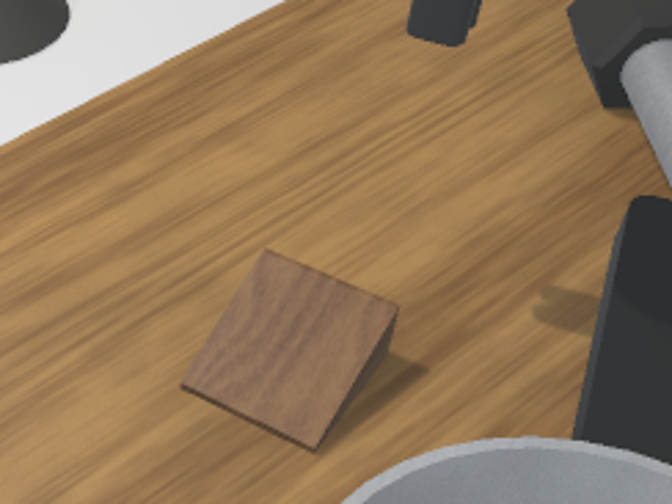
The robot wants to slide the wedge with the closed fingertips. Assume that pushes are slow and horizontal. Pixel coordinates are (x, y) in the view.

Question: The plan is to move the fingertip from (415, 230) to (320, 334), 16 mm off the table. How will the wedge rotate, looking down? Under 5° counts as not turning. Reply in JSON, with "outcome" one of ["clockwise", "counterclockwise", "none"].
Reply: {"outcome": "clockwise"}
